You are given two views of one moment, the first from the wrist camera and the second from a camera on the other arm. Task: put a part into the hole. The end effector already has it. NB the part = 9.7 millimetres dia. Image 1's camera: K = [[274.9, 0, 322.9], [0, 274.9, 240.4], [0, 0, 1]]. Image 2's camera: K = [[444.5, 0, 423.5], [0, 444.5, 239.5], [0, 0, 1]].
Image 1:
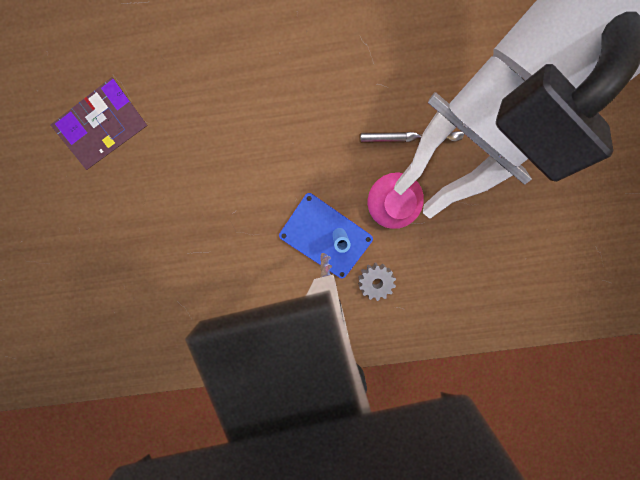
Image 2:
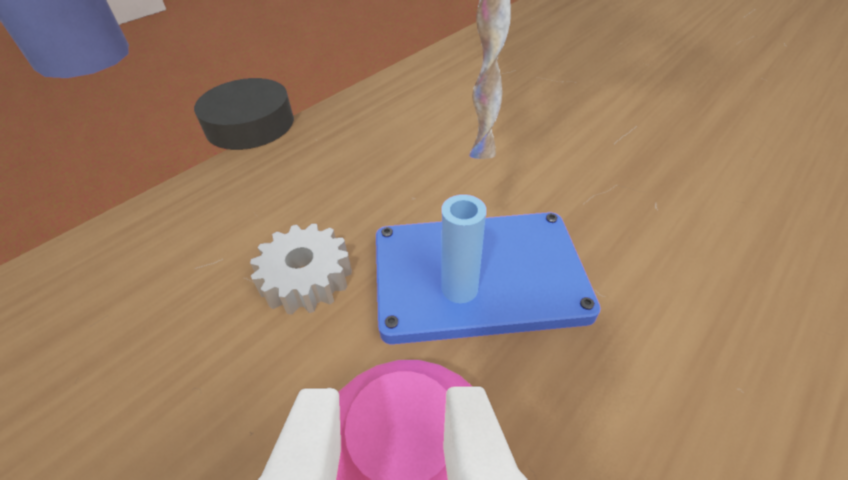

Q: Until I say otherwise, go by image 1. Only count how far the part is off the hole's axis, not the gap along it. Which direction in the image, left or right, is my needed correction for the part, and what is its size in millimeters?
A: Right, 17 mm
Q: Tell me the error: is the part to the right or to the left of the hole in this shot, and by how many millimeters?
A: To the left, 17 millimeters
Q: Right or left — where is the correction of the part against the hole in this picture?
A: Right
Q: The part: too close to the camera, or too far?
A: Too far
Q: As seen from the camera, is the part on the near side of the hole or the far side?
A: far
